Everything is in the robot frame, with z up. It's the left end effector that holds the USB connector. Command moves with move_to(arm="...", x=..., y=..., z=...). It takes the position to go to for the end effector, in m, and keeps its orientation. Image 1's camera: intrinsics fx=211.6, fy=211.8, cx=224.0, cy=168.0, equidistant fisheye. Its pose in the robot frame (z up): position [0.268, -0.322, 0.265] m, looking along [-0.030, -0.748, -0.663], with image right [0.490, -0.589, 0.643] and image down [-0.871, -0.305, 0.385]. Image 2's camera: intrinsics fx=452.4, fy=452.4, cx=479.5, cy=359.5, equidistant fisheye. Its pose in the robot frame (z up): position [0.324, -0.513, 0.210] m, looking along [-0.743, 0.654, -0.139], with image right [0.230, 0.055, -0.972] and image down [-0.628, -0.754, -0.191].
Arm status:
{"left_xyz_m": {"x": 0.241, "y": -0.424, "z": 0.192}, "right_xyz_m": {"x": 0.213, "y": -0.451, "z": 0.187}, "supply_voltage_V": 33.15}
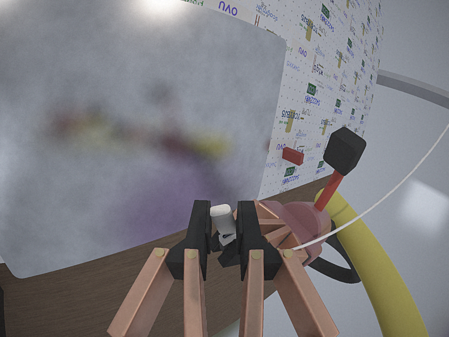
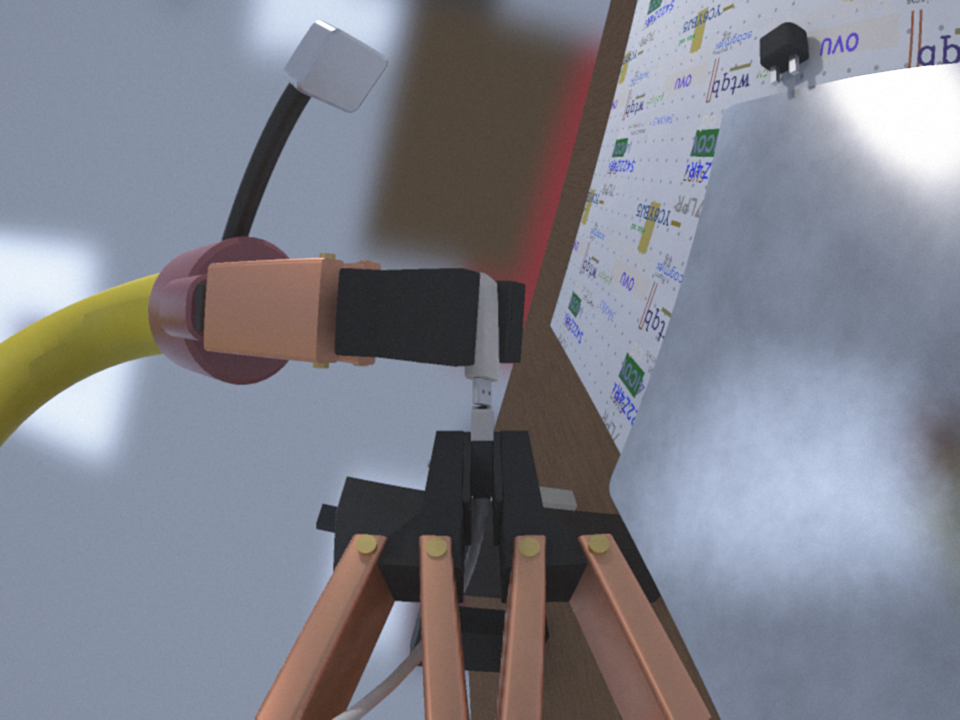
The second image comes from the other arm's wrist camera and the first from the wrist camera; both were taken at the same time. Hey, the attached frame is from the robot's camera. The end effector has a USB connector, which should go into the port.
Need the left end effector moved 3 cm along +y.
move_to(arm="left", x=0.241, y=-0.394, z=0.192)
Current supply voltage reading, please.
33.15 V
